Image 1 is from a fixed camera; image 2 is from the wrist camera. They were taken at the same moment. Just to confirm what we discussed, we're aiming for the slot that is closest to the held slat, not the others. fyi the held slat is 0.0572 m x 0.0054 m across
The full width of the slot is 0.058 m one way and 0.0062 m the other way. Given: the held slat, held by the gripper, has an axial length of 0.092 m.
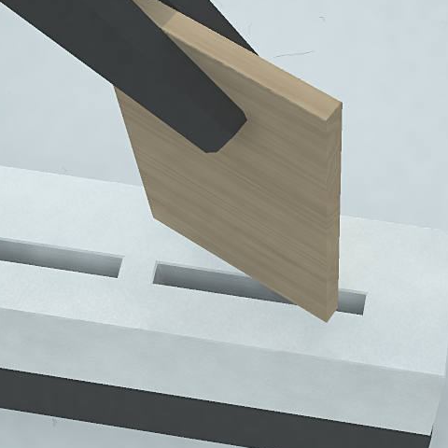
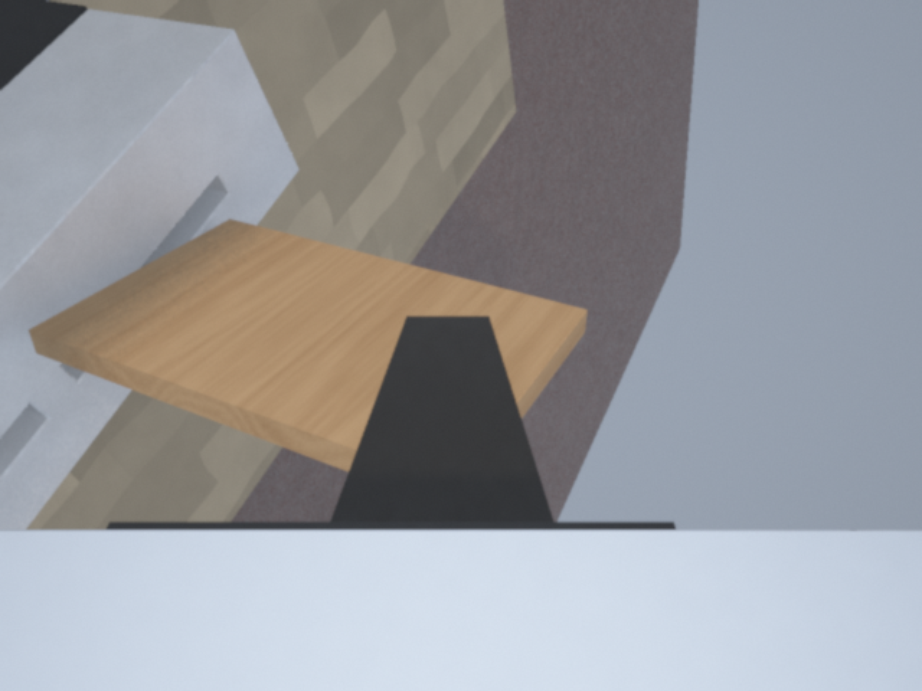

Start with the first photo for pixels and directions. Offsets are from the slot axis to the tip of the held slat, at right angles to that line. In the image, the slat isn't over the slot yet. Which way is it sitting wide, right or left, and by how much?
Left, 3.0 mm
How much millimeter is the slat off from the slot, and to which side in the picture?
3.0 mm to the left
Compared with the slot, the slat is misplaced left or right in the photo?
Left
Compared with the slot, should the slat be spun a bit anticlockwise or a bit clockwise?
anticlockwise
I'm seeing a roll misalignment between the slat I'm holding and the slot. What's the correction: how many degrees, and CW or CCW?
24° CCW
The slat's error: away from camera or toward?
Away from the camera.
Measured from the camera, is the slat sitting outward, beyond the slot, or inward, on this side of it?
Outward
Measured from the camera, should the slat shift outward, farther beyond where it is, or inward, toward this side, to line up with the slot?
Inward
